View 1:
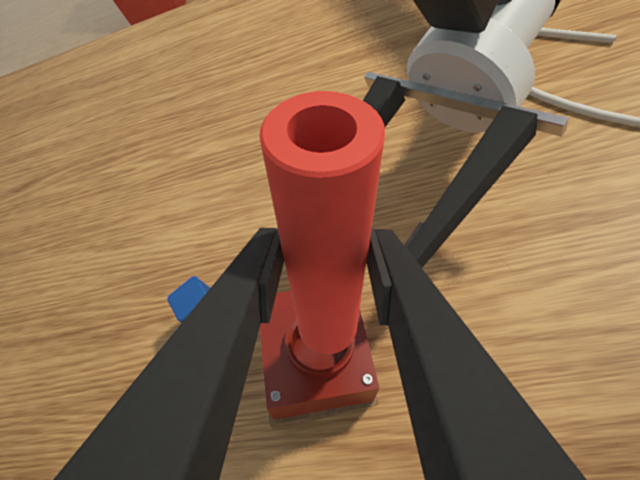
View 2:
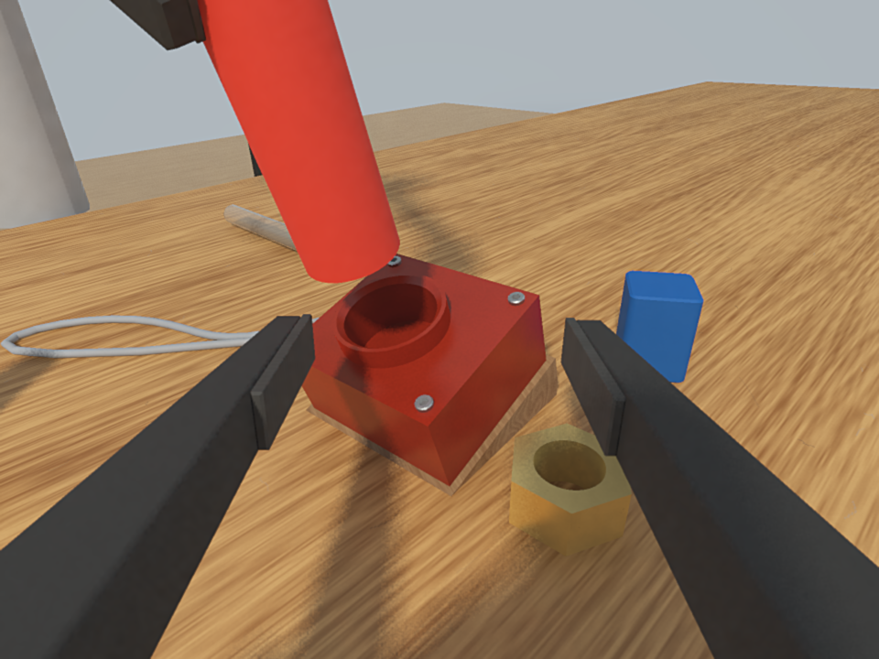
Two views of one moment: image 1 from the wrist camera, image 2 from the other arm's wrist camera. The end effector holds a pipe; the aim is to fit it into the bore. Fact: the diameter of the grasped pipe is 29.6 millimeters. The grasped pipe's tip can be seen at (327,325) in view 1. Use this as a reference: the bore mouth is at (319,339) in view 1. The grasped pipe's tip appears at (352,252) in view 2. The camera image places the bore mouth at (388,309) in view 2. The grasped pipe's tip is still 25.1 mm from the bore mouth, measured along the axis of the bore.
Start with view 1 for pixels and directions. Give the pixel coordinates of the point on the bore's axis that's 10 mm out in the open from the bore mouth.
(319,332)
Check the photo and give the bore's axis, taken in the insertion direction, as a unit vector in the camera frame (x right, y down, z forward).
[0.01, 0.57, 0.82]
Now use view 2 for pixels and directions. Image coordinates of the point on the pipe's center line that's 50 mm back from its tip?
(288,81)
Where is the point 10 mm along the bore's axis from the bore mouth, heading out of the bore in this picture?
(380,286)
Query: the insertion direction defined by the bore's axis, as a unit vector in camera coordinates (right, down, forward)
[0.22, 0.71, 0.67]
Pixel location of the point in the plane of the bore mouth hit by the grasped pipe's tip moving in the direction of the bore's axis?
(376,314)
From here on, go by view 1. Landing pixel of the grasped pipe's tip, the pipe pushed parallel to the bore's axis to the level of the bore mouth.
(327,342)
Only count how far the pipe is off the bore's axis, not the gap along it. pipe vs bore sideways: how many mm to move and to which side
4.1 mm, left
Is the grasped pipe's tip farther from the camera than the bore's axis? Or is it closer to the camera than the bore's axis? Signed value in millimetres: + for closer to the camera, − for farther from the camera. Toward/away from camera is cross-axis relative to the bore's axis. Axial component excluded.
1.7
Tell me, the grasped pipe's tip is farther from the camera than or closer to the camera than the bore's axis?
closer
